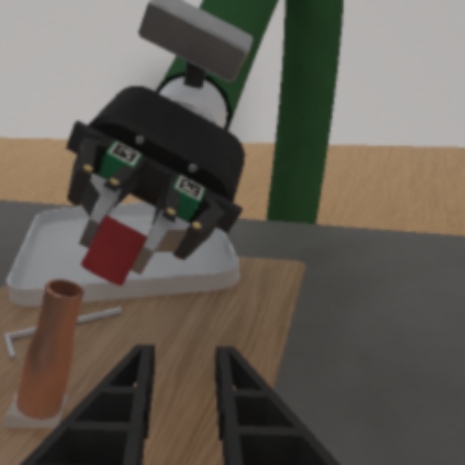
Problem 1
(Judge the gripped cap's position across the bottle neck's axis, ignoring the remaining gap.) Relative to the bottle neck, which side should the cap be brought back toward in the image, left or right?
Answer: Left
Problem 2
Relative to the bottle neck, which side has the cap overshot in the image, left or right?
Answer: Right
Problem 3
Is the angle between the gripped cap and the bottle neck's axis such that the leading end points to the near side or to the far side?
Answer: Near side
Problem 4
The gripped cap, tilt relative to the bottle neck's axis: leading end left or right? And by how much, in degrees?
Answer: 13.2° left
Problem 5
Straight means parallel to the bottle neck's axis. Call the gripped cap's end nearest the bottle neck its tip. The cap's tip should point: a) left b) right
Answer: b
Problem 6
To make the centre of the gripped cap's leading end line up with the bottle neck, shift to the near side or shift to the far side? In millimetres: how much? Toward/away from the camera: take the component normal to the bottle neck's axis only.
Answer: 5.9 mm to the near side
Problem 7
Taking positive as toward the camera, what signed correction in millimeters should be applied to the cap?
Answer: +5.9 mm
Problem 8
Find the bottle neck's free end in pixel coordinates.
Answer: [65, 288]
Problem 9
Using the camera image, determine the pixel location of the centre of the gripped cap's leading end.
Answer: [101, 275]
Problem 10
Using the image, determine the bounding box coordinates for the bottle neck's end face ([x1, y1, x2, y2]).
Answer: [45, 278, 84, 298]
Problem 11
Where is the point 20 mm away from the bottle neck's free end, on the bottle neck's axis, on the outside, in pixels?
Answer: [73, 250]
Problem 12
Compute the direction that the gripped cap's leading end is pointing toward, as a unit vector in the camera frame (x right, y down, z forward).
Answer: [-0.46, 0.89, 0.06]
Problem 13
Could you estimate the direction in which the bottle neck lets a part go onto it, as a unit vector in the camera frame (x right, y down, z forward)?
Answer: [-0.27, 0.87, 0.42]
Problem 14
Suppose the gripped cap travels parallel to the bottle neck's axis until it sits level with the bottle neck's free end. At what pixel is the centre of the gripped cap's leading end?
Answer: [97, 290]
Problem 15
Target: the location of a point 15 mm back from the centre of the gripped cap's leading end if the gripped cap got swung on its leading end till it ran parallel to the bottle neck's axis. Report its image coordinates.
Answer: [108, 247]
